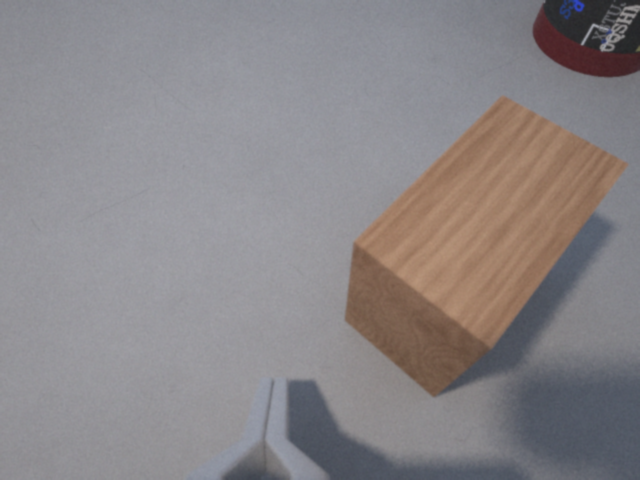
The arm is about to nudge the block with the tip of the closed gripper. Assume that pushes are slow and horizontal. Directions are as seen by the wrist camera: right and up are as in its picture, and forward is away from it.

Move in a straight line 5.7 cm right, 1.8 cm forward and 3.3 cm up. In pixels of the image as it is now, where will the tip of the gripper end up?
(433, 289)

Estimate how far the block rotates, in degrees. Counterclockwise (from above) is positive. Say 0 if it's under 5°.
0
